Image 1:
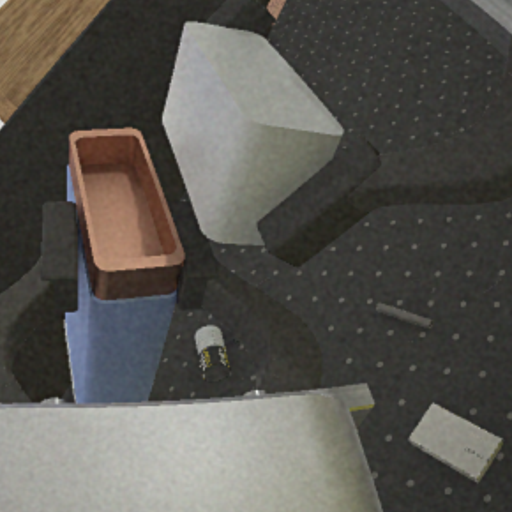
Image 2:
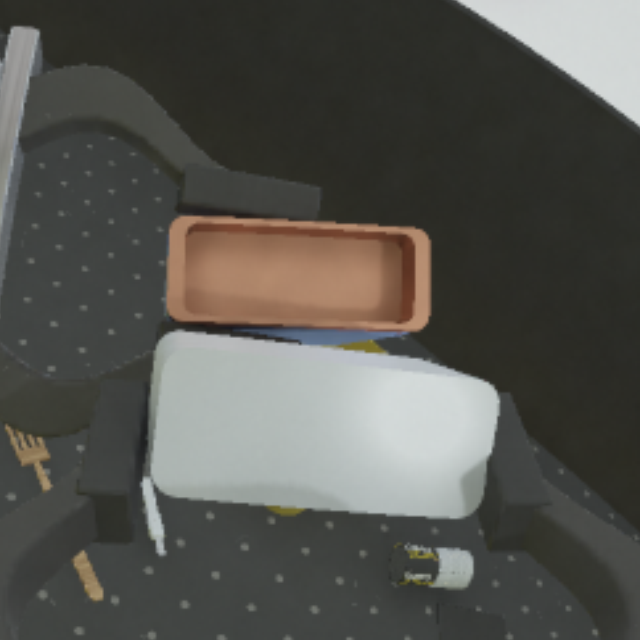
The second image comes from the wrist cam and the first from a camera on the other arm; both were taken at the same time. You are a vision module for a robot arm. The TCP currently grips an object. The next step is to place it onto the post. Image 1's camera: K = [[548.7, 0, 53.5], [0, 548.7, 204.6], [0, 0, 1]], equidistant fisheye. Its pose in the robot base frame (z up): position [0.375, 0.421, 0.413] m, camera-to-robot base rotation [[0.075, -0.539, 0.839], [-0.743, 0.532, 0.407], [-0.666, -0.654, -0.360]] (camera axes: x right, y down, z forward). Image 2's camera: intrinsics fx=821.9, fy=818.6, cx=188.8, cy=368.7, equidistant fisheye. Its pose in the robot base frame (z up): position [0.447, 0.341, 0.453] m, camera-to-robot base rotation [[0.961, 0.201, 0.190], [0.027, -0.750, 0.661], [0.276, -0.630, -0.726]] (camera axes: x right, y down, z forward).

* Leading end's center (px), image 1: (221, 172)
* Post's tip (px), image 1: (121, 189)
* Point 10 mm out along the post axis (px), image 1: (124, 158)
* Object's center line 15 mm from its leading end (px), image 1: (238, 123)
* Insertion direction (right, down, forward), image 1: [0.01, 0.73, 0.68]
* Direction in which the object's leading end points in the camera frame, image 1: [-0.11, 0.78, 0.62]
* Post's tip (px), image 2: (302, 272)
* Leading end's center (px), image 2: (295, 405)
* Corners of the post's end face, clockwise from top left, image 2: (170, 215), (430, 229), (428, 331), (166, 320)
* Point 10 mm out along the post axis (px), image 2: (309, 266)
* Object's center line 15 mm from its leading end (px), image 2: (312, 420)
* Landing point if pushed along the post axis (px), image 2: (292, 404)
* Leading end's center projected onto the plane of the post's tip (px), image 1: (218, 185)
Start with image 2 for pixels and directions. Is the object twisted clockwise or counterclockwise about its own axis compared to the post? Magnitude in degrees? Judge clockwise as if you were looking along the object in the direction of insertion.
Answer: 4° clockwise
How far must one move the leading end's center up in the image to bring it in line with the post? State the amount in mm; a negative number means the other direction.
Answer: 26
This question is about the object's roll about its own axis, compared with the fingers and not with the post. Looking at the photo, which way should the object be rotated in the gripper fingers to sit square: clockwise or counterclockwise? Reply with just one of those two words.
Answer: counterclockwise
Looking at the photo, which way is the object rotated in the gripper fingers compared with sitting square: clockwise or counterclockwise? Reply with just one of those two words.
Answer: clockwise
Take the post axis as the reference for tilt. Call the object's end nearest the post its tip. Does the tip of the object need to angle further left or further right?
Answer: Further right
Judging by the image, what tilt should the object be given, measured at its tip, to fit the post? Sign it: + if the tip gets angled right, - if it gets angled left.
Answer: 4°
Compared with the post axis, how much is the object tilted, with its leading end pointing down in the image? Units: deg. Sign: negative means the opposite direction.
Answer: -7
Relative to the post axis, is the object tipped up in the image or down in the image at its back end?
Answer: Down
